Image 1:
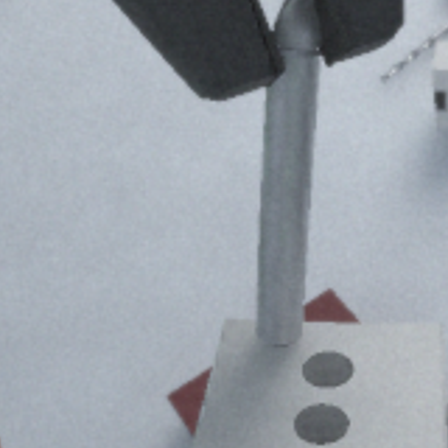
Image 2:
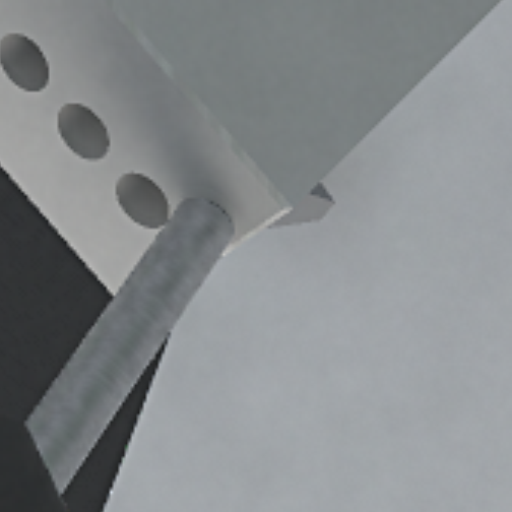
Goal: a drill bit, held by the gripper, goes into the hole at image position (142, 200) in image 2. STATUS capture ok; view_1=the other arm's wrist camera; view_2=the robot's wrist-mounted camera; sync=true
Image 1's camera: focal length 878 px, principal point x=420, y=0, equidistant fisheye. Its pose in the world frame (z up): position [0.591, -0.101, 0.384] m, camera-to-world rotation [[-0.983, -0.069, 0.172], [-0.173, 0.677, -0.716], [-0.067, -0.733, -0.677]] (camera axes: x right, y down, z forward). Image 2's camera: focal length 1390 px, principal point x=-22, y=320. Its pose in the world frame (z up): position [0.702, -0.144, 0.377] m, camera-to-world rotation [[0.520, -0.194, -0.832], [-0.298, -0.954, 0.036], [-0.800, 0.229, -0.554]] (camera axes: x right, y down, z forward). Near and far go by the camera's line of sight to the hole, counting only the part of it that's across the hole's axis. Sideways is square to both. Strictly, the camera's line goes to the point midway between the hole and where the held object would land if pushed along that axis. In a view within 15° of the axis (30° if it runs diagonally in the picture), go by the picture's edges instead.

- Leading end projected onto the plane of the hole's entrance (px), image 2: x=213, y=212
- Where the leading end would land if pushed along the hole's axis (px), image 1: x=279, y=339
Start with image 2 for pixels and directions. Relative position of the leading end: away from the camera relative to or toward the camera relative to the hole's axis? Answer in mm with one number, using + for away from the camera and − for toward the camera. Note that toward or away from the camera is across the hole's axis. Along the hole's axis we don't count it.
-5
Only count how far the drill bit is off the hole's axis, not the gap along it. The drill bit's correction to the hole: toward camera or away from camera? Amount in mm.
Away from camera, 5 mm.
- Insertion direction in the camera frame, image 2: [0.64, -0.56, 0.53]
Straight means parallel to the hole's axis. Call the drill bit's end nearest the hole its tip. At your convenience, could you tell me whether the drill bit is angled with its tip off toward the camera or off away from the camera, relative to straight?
Toward
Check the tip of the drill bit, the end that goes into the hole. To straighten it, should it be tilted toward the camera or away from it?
Away from it
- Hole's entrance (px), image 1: x=327, y=369
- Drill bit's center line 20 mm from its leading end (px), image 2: x=83, y=399
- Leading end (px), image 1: x=278, y=335
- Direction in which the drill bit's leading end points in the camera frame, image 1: [-0.10, 0.98, 0.19]
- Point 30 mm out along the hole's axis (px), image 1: x=308, y=126
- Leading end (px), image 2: x=209, y=216
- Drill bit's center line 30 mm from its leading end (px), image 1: x=293, y=75
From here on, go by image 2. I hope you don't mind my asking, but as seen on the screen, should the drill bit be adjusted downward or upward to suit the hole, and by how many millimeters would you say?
Upward, 5 mm
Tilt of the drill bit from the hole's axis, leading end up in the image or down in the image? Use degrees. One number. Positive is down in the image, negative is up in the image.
-10
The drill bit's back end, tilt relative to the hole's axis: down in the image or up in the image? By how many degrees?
Down, 10°
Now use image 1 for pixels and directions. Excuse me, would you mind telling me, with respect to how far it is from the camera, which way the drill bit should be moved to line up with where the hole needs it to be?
Nearer the camera
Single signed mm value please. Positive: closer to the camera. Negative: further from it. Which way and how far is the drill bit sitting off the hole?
-5
